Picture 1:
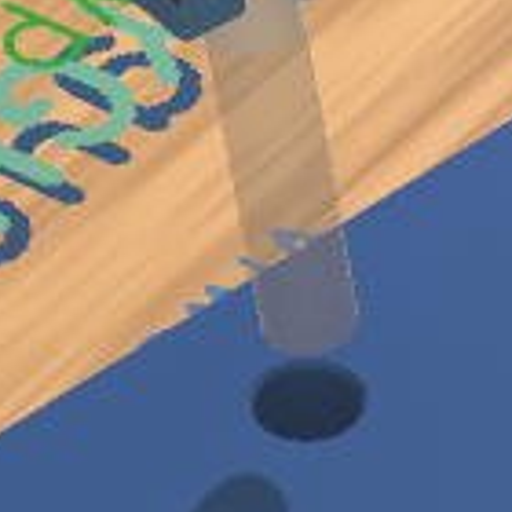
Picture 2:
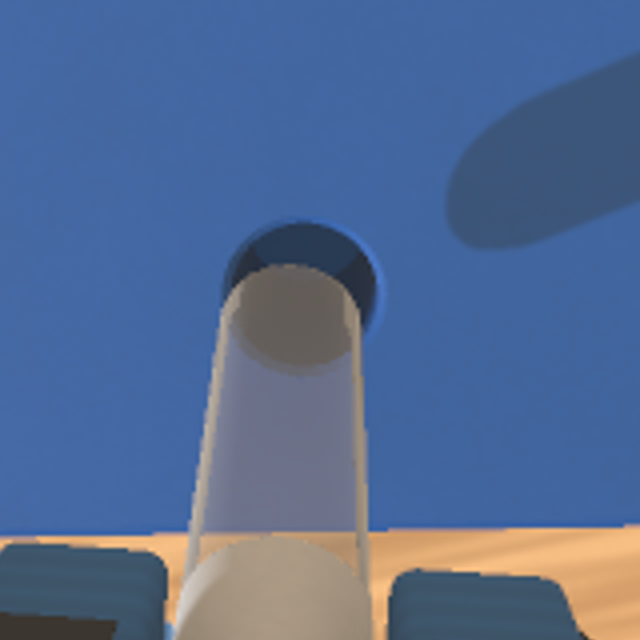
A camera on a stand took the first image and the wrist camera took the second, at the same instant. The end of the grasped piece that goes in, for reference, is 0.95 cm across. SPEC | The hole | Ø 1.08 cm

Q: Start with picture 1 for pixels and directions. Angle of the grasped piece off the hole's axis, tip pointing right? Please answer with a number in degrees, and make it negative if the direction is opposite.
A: 7

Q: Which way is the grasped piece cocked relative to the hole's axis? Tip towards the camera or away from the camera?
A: towards

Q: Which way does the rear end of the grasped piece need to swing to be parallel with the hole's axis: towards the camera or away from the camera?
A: towards

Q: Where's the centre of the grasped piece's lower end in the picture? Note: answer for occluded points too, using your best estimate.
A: [311, 330]

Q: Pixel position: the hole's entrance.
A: [306, 400]

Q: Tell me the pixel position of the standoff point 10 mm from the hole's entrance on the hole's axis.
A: [303, 323]

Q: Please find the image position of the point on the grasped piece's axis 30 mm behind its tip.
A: [261, 62]

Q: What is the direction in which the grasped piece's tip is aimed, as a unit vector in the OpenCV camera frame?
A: [0.18, 0.84, 0.51]

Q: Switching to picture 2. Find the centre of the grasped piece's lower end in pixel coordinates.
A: [290, 323]

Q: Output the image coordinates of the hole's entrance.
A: [304, 296]

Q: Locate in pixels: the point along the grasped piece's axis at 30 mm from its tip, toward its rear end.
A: [276, 576]

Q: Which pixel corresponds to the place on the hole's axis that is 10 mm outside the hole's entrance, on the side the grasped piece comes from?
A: [302, 329]

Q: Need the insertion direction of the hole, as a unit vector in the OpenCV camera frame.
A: [0.05, -0.19, 0.98]

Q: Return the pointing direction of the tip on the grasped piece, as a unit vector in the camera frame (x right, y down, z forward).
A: [0.05, -0.39, 0.92]

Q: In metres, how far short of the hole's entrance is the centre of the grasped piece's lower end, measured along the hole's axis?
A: 0.0087 m

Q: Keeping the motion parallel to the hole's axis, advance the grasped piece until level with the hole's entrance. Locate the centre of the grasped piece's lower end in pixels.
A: [292, 294]

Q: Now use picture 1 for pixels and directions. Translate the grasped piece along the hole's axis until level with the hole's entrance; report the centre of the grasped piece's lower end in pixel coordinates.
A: [314, 397]

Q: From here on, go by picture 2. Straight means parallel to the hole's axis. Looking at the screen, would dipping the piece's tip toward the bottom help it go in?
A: Yes

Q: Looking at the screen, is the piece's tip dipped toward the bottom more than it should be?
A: No
